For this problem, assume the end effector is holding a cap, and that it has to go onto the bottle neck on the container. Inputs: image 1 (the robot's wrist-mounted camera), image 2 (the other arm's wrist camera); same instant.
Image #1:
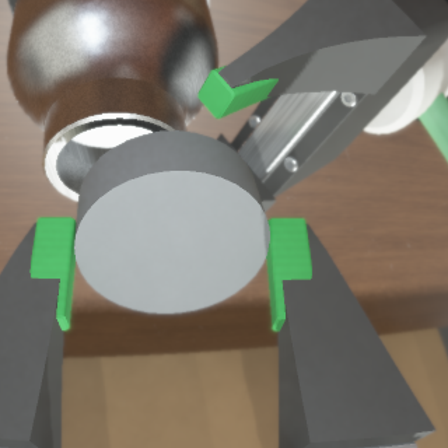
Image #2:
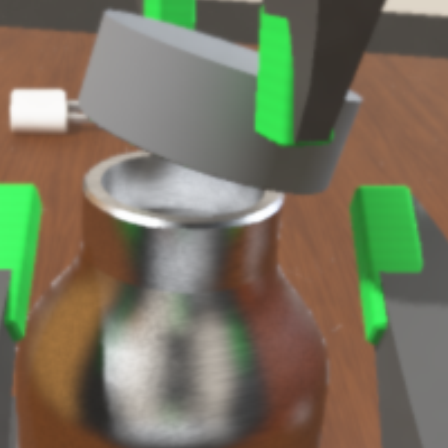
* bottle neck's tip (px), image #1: (116, 166)
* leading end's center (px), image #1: (168, 206)
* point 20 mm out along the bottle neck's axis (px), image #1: (119, 237)
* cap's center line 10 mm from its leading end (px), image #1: (171, 235)
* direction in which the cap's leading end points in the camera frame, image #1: [-0.06, -0.62, 0.78]
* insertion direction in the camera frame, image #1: [-0.08, -0.82, 0.57]
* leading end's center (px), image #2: (203, 141)
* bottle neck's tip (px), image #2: (183, 181)
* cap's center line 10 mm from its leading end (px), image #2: (223, 82)
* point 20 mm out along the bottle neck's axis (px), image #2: (190, 73)
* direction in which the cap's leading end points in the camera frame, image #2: [-0.31, 0.92, 0.23]
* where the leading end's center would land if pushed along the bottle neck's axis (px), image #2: (198, 208)
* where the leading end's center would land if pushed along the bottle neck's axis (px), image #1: (164, 166)
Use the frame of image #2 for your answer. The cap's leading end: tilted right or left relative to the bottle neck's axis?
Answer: left
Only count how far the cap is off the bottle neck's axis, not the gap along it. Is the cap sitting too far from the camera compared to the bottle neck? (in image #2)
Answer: No
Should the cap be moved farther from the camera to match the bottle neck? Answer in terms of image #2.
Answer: Yes
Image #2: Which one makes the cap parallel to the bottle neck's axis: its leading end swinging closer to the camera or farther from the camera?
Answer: farther
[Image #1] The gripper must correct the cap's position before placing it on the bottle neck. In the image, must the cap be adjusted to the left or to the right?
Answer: To the left
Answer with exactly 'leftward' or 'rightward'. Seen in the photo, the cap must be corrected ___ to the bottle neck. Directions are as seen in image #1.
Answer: leftward
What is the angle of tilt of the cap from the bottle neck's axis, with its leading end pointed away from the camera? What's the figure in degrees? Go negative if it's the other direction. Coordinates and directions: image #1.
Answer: 16.3
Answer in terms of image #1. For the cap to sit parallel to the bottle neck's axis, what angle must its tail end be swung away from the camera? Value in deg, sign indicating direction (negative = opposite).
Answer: 16.3
